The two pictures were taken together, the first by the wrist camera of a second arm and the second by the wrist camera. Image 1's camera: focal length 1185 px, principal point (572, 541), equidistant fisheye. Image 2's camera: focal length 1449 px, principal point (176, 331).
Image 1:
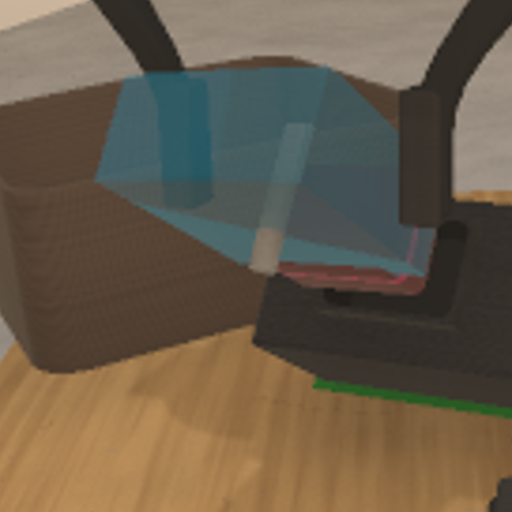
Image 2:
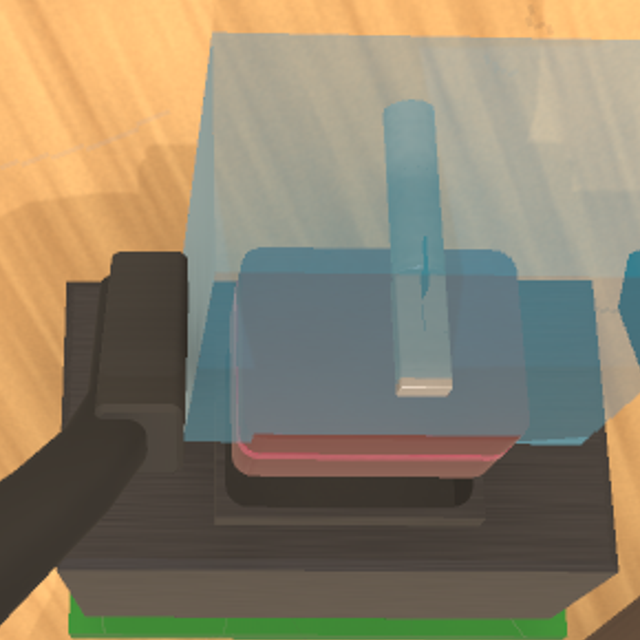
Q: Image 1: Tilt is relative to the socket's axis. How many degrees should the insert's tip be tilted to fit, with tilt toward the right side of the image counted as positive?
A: -4°
